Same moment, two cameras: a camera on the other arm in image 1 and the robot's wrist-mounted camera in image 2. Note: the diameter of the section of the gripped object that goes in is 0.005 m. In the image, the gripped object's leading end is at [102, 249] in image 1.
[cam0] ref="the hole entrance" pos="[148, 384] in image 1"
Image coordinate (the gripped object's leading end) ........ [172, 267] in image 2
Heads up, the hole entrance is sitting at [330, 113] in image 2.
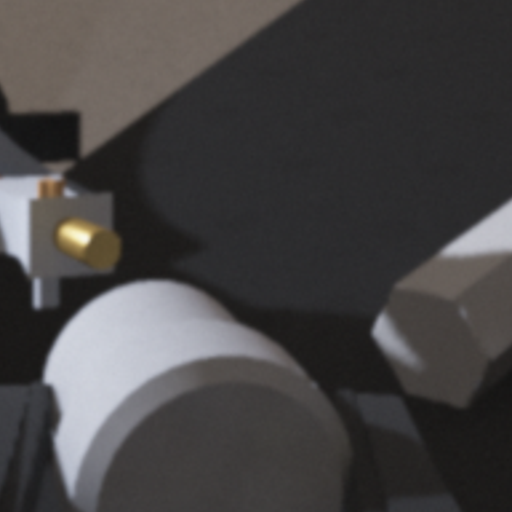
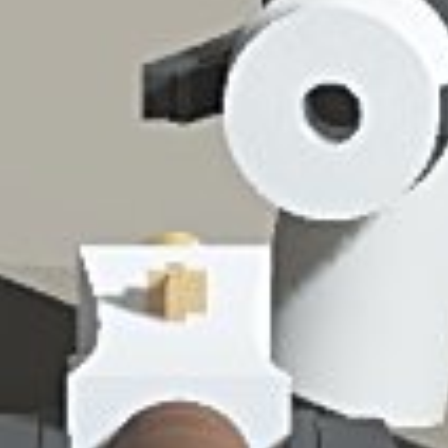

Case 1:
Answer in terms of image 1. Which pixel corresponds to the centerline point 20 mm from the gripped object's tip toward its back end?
[52, 227]
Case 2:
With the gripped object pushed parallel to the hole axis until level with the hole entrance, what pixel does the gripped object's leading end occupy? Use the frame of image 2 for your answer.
[256, 153]
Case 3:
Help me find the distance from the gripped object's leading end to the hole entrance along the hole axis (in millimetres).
53 mm
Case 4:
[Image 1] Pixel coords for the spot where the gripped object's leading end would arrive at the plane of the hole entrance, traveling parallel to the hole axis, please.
[217, 419]
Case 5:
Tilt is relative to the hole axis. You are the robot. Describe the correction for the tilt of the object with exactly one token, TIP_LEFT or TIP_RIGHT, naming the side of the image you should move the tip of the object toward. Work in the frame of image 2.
TIP_RIGHT
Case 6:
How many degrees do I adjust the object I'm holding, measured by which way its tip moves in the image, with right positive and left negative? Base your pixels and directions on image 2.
8°
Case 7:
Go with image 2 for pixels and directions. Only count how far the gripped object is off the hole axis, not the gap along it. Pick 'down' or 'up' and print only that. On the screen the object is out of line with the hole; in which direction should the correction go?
up
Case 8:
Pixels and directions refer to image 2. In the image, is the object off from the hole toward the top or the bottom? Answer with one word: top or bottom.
bottom
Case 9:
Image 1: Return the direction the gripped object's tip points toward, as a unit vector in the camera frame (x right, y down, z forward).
[0.41, 0.02, -0.91]
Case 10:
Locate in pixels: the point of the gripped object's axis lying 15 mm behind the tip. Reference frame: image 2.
[174, 346]
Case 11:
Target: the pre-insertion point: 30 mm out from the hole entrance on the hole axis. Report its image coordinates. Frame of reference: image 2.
[301, 163]
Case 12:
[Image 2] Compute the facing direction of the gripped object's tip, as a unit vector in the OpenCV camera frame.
[-0.01, -0.15, 0.99]
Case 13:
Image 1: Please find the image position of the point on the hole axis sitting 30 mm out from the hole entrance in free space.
[86, 280]
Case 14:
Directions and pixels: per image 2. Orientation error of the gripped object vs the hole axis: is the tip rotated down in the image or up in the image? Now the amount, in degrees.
Up, 7 deg
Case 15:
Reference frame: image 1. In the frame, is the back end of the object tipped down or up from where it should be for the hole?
down
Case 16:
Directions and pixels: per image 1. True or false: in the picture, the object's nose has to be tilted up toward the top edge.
False
